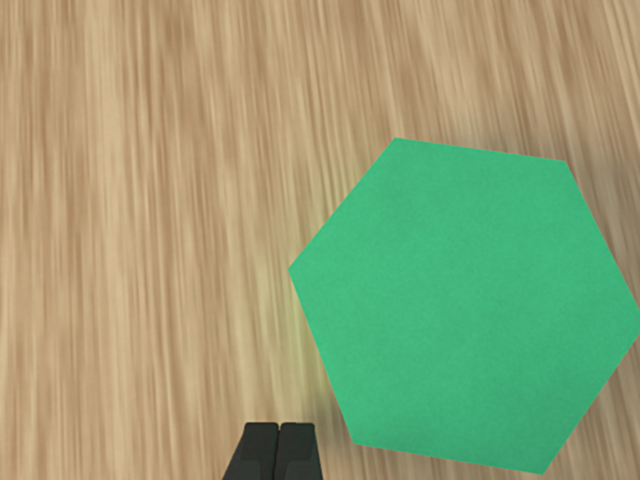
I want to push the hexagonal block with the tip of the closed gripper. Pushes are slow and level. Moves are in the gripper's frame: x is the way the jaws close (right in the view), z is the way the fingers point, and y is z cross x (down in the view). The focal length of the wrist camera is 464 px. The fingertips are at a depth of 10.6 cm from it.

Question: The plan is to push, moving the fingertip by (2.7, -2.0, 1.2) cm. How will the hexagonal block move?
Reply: It slides along with almost no turn.

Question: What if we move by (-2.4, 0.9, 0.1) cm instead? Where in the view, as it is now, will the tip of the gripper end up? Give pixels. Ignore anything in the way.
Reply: (181, 462)
